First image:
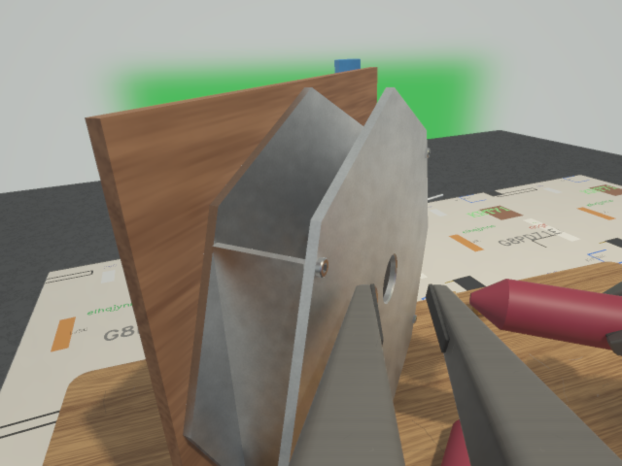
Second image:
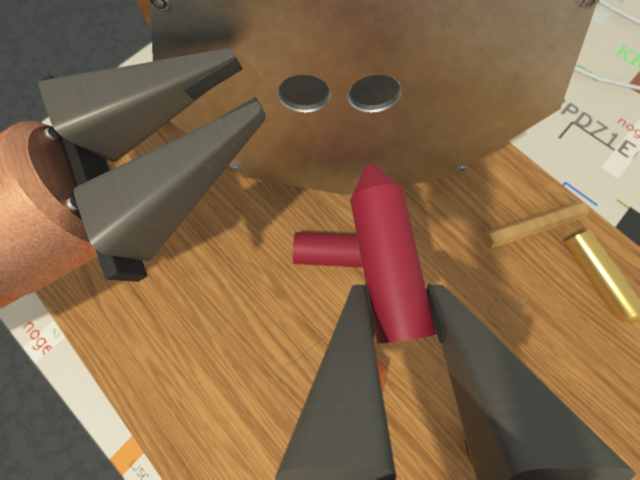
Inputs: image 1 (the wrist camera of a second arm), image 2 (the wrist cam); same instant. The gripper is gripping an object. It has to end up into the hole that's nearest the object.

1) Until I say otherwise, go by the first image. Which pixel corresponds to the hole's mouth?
(390, 278)
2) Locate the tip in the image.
(470, 298)
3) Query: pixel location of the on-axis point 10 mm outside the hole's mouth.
(408, 282)
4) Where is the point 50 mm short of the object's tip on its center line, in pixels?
(584, 317)
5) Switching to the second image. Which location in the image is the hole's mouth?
(374, 94)
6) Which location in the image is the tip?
(370, 166)
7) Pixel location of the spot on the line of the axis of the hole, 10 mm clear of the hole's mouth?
(375, 111)
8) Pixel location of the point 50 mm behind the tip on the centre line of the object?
(391, 269)
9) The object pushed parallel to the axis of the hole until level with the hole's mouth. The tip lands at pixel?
(366, 94)
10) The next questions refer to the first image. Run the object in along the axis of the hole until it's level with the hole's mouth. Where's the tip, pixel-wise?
(388, 282)
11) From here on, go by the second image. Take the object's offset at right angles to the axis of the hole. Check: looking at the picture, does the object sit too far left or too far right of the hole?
Too far left
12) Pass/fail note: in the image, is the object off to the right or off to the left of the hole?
Off to the left
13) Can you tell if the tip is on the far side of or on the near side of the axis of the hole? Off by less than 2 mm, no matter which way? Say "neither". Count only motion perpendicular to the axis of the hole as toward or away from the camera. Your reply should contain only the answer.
neither
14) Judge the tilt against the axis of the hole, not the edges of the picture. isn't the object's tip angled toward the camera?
yes
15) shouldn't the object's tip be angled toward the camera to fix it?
no
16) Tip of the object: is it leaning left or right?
Left.
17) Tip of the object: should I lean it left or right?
Right.
